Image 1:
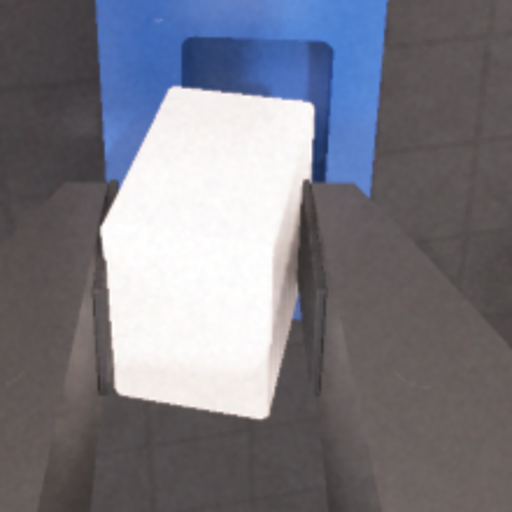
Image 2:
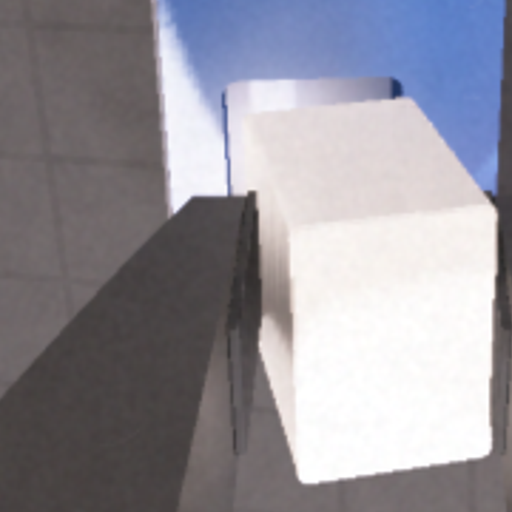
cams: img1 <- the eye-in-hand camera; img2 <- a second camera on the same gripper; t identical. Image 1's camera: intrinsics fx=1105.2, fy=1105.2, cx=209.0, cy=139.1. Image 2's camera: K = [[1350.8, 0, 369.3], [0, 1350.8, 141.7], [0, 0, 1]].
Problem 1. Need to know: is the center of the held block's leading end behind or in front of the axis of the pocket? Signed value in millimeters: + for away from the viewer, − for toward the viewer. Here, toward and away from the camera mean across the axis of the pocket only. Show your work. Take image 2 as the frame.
Image 2: leading end at (332, 217), pocket at (315, 190)
Image 1: leading end at (240, 178), pocket at (255, 130)
Let g be the gap along the axis, d the offset away from image 2's camera, and s the offset to the right in image 2
s ≈ 1.6 mm
In image 2 it looks 3.2 mm out along the axis: 0.48 g + 0.88 d - 0.01 s = 3.2
In image 1 it looks 6.5 mm out along the axis: 0.51 g - 0.85 d + 0.12 s = 6.5
Solving: g = 9.7 mm, d = -1.6 mm
Answer: -1.6
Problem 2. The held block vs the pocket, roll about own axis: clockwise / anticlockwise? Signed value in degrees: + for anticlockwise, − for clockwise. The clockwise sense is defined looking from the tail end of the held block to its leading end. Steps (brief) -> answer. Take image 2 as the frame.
Across its leading end, its midline runs from (247, 227) to (415, 208)
Matched to the pocket, that would run from (247, 227) to (415, 208)
So it's rolled about 0°
Answer: 0
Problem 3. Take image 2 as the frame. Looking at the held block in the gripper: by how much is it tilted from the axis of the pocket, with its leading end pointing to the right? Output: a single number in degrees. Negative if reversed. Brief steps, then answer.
Leading end at (332, 217)
20 mm back along its center line: (374, 303)
If it were straight, that would be at (344, 318)
The difference has a component of 31.1 px to the right
At about 10.2 px/mm, that's 31.1 / 10.2 = 3.0 mm
Its tail end leans asin(3.0 / 20) = 9° that way, so its leading end points to the left
Answer: -9
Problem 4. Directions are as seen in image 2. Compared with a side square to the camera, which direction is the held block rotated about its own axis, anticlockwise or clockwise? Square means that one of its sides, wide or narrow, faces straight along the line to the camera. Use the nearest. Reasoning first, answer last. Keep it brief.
Across its leading end, its midline runs from (247, 227) to (415, 208)
Square to the camera, that would run from (255, 255) to (409, 180)
So it's rolled about 22° clockwise
Answer: clockwise
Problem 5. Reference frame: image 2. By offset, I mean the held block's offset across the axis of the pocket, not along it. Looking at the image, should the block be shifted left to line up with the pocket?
Yes
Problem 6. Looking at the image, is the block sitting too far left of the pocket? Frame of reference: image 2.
No
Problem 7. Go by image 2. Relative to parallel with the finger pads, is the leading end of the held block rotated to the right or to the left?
left
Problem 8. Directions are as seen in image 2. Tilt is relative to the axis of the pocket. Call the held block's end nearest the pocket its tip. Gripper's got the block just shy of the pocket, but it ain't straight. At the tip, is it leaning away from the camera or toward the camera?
Away
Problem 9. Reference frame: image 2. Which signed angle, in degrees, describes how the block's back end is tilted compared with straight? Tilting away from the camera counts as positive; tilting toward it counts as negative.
-3°
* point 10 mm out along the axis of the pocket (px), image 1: (251, 168)
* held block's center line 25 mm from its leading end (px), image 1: (195, 304)
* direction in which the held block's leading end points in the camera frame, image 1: [0.23, -0.56, 0.80]
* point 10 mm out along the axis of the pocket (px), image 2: (319, 233)
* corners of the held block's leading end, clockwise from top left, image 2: (241, 112), (415, 95), (415, 313), (253, 334)
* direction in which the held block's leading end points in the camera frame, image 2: [-0.23, -0.37, 0.90]
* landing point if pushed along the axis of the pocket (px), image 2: (327, 176)
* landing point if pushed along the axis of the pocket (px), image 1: (244, 140)
